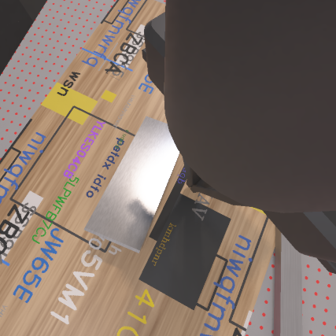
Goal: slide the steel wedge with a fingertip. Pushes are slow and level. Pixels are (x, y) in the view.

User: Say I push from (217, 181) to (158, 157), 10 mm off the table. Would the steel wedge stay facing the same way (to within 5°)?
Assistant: No.
